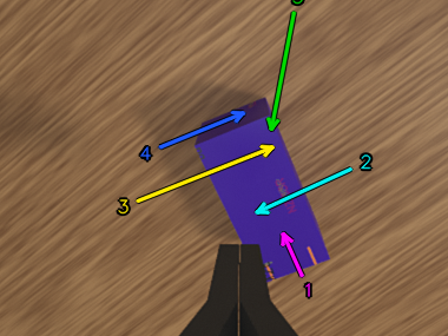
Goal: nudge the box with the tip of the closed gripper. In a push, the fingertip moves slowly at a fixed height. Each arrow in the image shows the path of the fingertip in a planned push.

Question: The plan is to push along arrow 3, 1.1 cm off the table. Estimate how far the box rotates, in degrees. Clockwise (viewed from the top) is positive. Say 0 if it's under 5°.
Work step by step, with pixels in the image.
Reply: The push goes from [138, 200] to [272, 147].
In the image, it goes mostly right.
The center of mass is at [263, 188]. Projected to the push's height, it's at [262, 182].
The push's line passes above the center of mass.
Pushing right, above the center of mass, turns it clockwise.
Answer: 48
